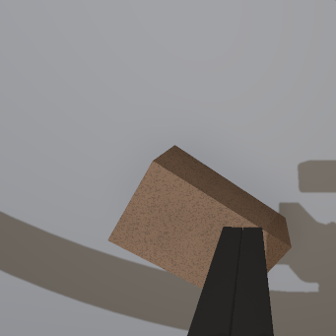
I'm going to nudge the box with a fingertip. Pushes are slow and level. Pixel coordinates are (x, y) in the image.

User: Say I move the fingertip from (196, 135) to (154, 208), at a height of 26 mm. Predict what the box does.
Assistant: It slides, and turns counterclockwise by about 35° (seen from above).
